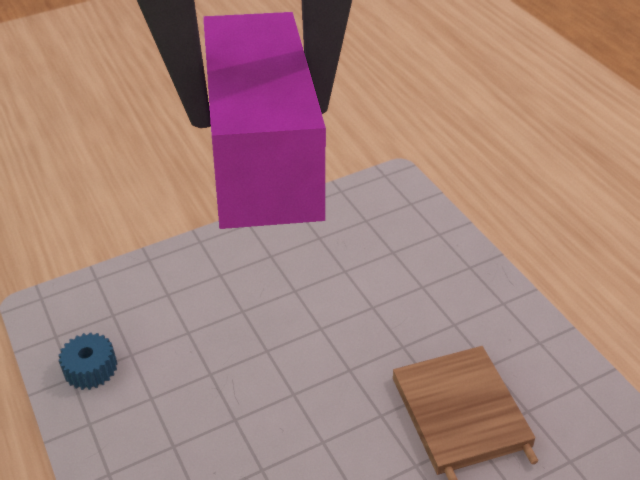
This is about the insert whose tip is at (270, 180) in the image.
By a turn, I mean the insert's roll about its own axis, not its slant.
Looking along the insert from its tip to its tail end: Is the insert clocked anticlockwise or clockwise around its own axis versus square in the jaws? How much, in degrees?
clockwise, 3 degrees
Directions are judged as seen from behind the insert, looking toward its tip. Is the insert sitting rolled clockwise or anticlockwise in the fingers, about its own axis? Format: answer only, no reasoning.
anticlockwise
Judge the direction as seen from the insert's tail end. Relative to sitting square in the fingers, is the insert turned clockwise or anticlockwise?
anticlockwise
